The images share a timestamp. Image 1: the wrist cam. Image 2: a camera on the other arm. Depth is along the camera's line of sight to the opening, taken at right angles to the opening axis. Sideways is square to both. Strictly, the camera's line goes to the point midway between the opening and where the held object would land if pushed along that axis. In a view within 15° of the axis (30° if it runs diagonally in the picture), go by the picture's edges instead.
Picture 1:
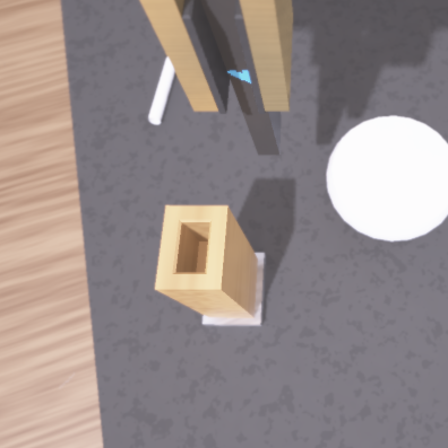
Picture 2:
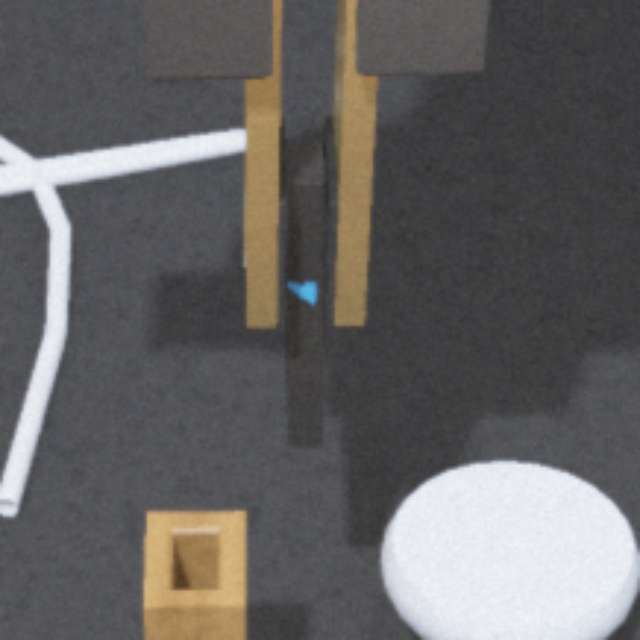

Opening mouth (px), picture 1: (192, 246)
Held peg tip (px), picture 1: (269, 135)
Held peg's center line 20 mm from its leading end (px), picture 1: (252, 76)
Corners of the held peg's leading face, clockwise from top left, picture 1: (260, 116), (281, 116), (279, 155), (258, 155)
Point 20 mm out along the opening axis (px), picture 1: (155, 209)
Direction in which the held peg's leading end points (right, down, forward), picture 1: [0.04, 0.29, 0.96]
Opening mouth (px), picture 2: (195, 558)
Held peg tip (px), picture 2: (304, 424)
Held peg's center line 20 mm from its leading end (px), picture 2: (304, 308)
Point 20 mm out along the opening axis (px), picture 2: (192, 439)
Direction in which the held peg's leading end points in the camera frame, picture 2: [0.07, 0.66, 0.75]
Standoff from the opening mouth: 1.4 mm
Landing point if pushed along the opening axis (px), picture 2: (304, 432)
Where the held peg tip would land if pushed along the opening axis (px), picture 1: (270, 139)
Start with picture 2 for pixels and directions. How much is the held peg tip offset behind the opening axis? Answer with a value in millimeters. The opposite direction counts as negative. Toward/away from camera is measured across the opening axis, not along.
+24.6
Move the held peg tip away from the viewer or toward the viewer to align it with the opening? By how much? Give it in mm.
24.6 mm toward
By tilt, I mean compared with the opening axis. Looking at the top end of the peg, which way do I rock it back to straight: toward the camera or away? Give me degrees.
Away from the camera, 1.8°
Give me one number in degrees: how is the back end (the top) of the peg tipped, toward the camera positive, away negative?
+1.8°
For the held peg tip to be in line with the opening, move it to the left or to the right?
Left
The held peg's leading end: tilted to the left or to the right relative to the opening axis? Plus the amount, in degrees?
1.1° right
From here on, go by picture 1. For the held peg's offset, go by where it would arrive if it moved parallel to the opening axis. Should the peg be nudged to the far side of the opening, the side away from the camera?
No
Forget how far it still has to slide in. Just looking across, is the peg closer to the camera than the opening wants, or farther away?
farther away
